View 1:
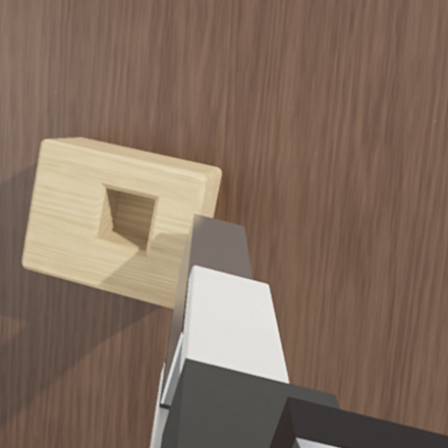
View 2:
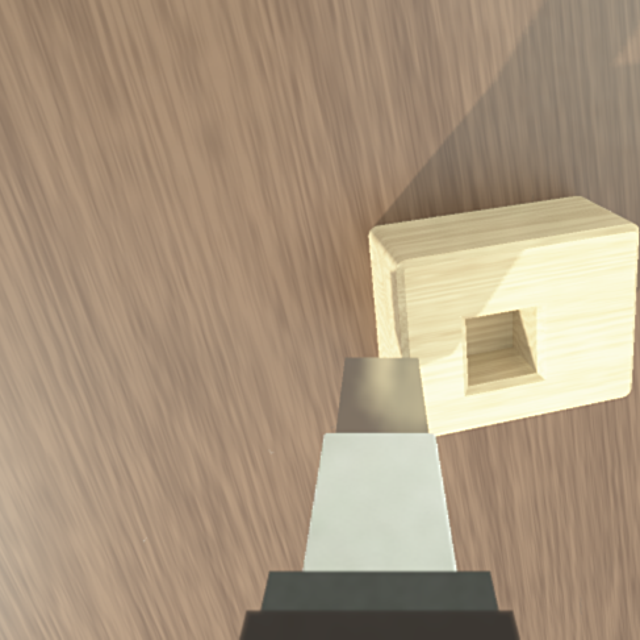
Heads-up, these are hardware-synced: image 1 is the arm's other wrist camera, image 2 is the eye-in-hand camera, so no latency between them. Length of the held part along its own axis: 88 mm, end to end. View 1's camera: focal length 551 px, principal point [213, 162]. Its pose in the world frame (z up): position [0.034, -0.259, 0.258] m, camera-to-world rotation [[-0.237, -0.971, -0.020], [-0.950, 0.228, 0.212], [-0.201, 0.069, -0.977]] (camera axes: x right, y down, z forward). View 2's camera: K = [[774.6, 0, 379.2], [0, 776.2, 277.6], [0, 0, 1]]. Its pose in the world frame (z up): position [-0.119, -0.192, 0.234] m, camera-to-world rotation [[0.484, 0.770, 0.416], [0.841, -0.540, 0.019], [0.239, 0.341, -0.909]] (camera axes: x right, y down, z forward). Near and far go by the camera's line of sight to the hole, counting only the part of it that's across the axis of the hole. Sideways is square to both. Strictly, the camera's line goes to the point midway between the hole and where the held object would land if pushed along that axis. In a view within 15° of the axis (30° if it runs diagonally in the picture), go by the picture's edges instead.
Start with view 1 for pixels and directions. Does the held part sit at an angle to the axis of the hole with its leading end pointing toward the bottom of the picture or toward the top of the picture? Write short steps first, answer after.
Leading end at [212, 242]
20 mm back along its center line: [212, 263]
If it were straight, that would be at [201, 254]
The difference has a component of 9.3 px toward the bottom of the picture
At about 2.68 px/mm, that's 9.3 / 2.68 = 3.5 mm
Its back end leans asin(3.5 / 20) = 10° that way, so its leading end points toward the top of the picture
=> Up

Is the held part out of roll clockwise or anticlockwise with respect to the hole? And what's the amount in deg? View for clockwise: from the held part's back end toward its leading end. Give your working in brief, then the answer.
Across its leading end, its midline runs from [188, 236] to [235, 249]
Matched to the hole, that would run from [188, 238] to [236, 246]
So it's rolled about 5° clockwise
=> 5° clockwise

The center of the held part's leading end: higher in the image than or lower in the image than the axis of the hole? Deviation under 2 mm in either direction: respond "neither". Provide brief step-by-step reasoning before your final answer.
Leading end at [212, 242], hole at [124, 220]
Gap along the axis ≈ 7.8 mm
Pushed straight in, it lands at [216, 238]
Its miss has a component of 15.1 px toward the bottom of the picture
Scale that way ≈ 2.33 px/mm
Offset = 15.1 / 2.33 = 6.5 mm
=> Lower

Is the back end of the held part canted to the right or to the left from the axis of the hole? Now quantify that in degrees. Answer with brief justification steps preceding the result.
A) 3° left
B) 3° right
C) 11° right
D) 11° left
Leading end at [212, 242]
20 mm back along its center line: [212, 263]
If it were straight, that would be at [201, 254]
The difference has a component of 10.5 px to the right
At about 2.66 px/mm, that's 10.5 / 2.66 = 3.9 mm
Its back end leans asin(3.9 / 20) = 11° that way, so its leading end points to the left
=> C
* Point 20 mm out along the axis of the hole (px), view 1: [106, 228]
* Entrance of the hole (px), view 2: [504, 349]
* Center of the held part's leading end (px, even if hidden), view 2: [381, 391]
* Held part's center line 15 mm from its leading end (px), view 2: [381, 412]
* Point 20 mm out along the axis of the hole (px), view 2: [532, 379]
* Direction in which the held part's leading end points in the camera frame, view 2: [0.00, -0.24, 0.97]
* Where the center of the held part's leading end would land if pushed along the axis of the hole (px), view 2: [375, 378]
